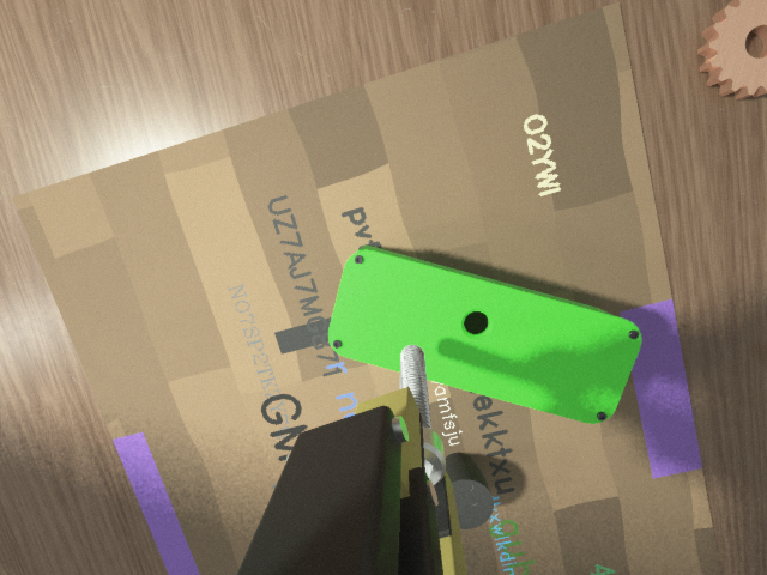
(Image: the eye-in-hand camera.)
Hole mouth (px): [477, 324]
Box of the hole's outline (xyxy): [464, 311, 489, 336]
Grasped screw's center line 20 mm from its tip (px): [413, 379]
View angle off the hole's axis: 17°
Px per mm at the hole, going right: 2.2
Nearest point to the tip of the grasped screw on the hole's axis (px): [484, 336]
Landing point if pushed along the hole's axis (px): [412, 340]
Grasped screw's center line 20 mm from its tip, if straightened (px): [413, 372]

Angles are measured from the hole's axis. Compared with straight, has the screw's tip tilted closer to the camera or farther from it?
Closer to the camera.

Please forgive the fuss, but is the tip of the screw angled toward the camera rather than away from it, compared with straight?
Yes
